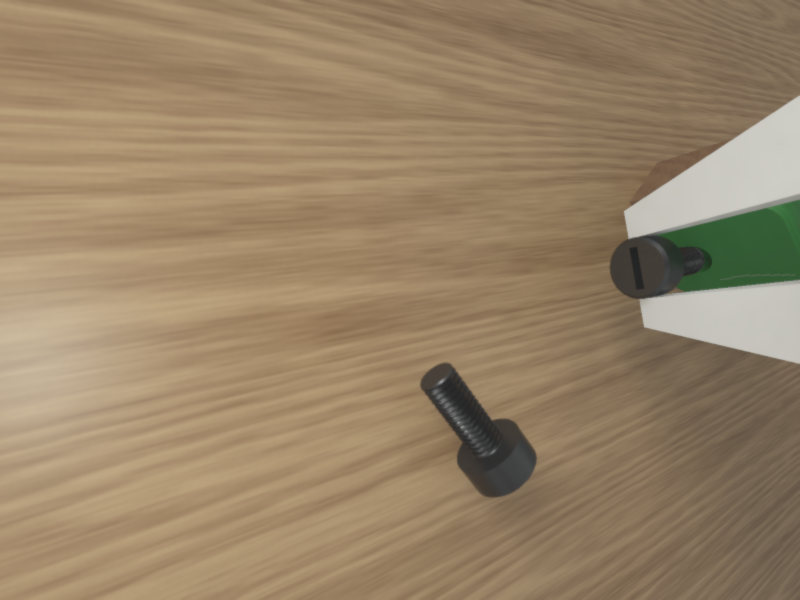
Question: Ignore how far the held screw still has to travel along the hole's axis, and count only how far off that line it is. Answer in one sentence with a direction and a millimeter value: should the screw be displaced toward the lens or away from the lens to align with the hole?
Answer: It should be displaced 1 mm away from the lens.
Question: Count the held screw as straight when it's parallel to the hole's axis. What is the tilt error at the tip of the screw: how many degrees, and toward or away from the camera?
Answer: 27.1° away from the camera
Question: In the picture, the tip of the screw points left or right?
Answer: right
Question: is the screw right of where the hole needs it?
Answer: no
